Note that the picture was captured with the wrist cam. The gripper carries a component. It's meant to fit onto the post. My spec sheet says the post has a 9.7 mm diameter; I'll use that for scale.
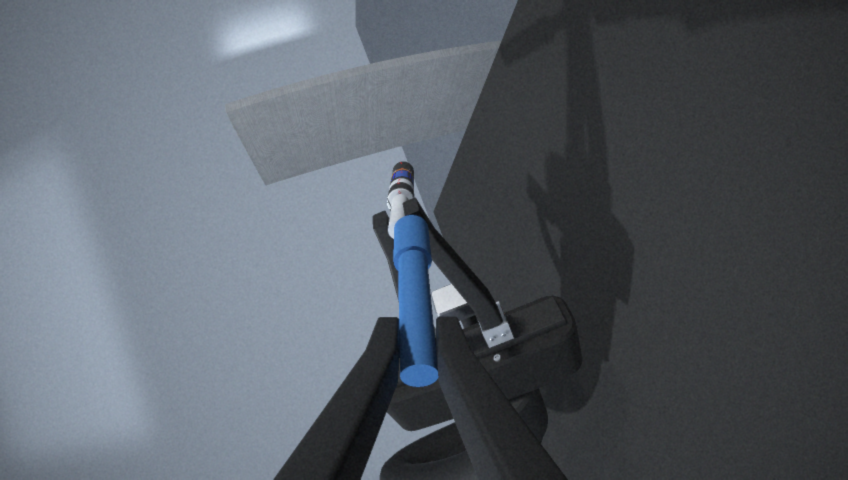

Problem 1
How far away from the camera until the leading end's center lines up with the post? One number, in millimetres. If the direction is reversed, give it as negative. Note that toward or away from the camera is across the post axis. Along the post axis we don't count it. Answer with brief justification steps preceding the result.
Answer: Leading end at (411, 229), post at (398, 230)
Gap along the axis ≈ 2.3 mm
Pushed straight on, it lands at (411, 227)
Its miss has a component of 3.2 px towards the camera
Scale that way ≈ 1.98 px/mm
Offset = 3.2 / 1.98 = 1.6 mm
Answer: 1.6
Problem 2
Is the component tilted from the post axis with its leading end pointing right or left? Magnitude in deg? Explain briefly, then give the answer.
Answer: Leading end at (411, 229)
50 mm back along its center line: (415, 303)
If it were straight, that would be at (411, 276)
The difference has a component of 5.5 px right
At about 2.71 px/mm, that's 5.5 / 2.71 = 2.0 mm
Its back end leans asin(2.0 / 50) = 2° that way, so its leading end points left
Answer: 2° left
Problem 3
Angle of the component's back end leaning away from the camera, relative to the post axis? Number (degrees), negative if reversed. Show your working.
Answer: Leading end at (411, 229)
50 mm back along its center line: (415, 303)
If it were straight, that would be at (411, 276)
The difference has a component of 29.1 px away from the camera
At about 2.39 px/mm, that's 29.1 / 2.39 = 12.2 mm
Its back end leans asin(12.2 / 50) = 14° that way, so its leading end points towards the camera
Answer: 14
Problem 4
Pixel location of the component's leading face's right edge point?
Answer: (428, 229)
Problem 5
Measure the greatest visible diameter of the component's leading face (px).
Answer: 34
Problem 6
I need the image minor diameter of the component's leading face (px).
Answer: 28
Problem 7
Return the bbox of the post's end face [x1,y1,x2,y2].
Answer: [388, 220, 408, 239]
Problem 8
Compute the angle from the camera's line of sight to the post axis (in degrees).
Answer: 20
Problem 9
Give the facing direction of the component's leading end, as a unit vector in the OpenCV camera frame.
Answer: [-0.05, -0.58, 0.81]
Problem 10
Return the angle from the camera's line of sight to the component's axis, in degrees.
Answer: 34
